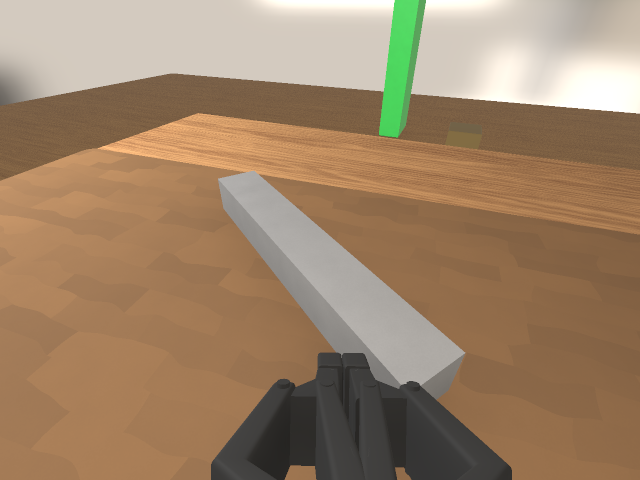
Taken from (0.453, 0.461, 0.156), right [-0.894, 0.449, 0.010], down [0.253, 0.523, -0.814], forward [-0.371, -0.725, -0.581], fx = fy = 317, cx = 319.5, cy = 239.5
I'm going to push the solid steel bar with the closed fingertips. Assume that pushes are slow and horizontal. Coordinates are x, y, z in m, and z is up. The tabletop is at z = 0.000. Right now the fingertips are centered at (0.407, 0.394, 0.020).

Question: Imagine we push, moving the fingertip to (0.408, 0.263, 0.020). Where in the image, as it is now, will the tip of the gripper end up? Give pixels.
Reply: (253, 234)

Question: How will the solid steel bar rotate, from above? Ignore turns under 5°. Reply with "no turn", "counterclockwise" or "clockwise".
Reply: no turn
